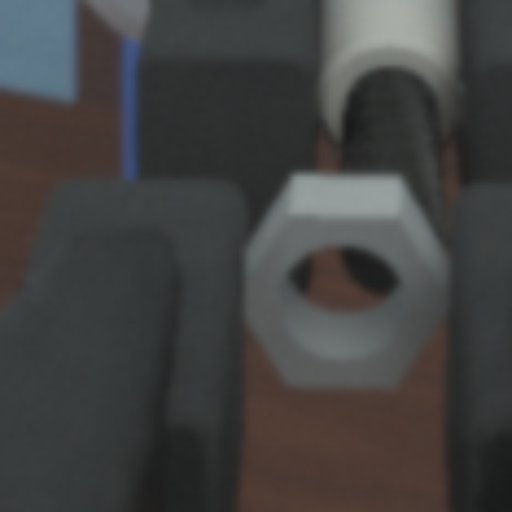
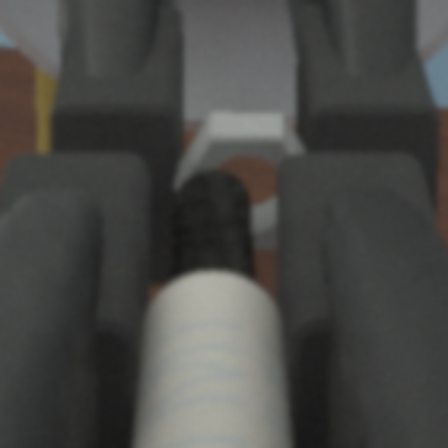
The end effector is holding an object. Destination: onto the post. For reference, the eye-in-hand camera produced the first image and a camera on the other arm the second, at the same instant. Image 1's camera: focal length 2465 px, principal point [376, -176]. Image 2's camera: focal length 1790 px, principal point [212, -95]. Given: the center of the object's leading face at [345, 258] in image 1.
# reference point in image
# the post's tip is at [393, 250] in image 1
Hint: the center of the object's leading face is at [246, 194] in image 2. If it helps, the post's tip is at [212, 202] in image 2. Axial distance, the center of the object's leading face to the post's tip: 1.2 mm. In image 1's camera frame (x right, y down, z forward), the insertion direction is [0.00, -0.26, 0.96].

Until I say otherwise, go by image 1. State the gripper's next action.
Move the object 2.6 mm right. Then push it straight on.
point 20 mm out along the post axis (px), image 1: [398, 439]
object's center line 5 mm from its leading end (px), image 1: [342, 301]
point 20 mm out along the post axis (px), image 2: [212, 107]
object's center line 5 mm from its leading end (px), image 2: [246, 169]
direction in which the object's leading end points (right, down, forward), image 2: [-0.02, 0.24, -0.97]
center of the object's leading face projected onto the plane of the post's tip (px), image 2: [246, 201]
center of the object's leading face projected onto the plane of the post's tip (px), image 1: [345, 248]
